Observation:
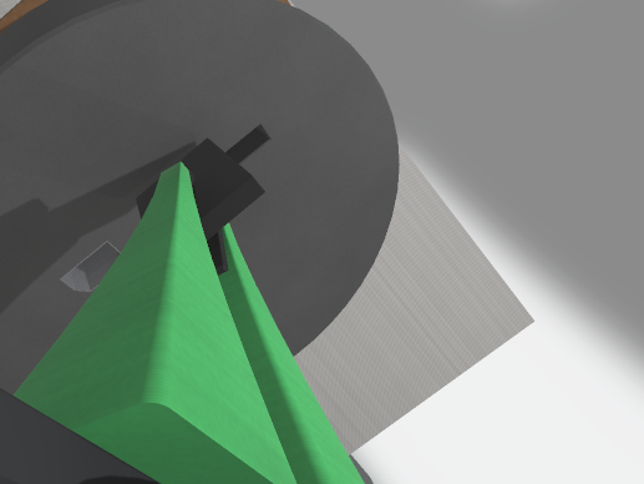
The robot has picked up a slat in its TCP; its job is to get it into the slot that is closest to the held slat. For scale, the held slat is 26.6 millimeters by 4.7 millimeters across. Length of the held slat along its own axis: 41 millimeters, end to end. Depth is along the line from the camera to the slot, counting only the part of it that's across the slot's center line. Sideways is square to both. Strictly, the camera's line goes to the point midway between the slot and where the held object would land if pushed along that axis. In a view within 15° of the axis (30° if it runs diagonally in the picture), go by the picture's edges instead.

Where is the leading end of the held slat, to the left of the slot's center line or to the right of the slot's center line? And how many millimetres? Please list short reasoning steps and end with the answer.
Tip at (176, 173), slot at (227, 162)
Gap along the axis ≈ 3.2 mm
Pushed straight in, it lands at (173, 168)
Its miss has a component of 47.2 px left
Scale that way ≈ 3.41 px/mm
Offset = 47.2 / 3.41 = 13.8 mm
=> 13.8 mm left

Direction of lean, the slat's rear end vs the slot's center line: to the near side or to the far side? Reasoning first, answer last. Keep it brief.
If it were straight, the slat would be seen about 33° from end-on
It's seen about 18° from end-on
Its rear end leans 33 - 18 = 15° to the near side, so its tip points to the far side
=> near side

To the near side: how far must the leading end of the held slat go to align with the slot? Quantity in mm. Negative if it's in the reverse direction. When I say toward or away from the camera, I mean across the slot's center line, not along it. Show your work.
Tip at (176, 173), slot at (227, 162)
Gap along the axis ≈ 3.2 mm
Pushed straight in, it lands at (173, 168)
Its miss has a component of 28.3 px to the near side
Scale that way ≈ 2.83 px/mm
Offset = 28.3 / 2.83 = 10.0 mm
=> -10.0
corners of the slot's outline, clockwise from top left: (185, 185), (260, 125), (270, 139), (196, 198)
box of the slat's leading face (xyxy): [135, 137, 217, 209]
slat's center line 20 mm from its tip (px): (189, 195)
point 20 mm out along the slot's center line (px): (257, 195)
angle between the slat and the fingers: 22°
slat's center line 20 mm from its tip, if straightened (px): (200, 210)
